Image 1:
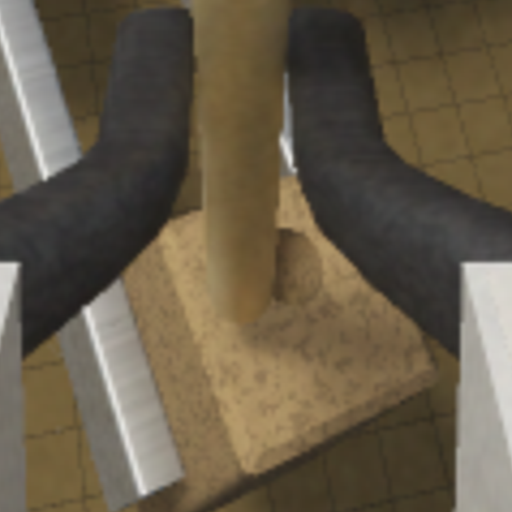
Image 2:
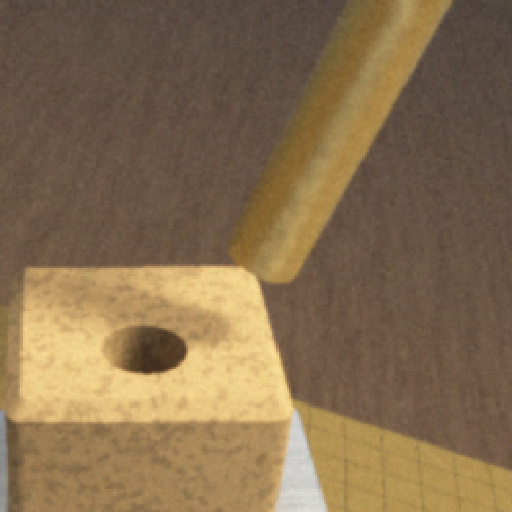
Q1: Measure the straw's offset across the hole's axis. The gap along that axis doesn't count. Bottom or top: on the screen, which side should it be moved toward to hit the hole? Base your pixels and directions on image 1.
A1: top
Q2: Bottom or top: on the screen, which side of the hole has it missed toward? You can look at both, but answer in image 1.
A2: bottom
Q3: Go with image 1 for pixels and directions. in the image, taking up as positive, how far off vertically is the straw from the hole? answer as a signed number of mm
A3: -5.8 mm
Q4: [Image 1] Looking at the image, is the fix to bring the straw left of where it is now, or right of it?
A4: The fix is to bring it right.
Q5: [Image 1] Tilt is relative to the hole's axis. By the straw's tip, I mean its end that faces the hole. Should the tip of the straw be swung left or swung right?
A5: It should be swung left.
